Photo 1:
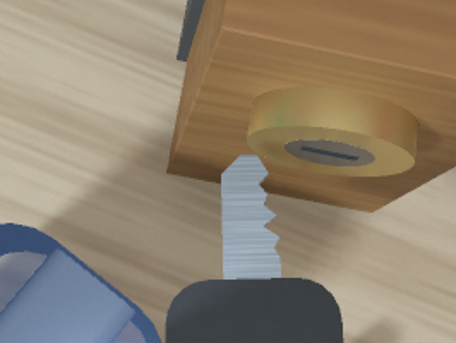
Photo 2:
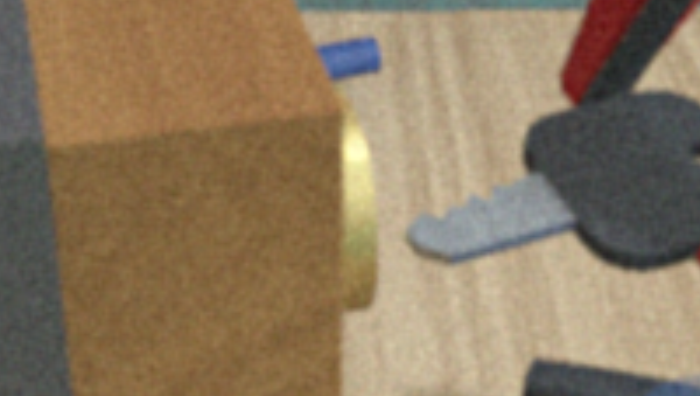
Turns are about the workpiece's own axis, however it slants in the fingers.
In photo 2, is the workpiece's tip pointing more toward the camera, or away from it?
toward

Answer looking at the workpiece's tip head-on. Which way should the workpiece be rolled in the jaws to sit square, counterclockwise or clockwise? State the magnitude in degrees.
0.0°
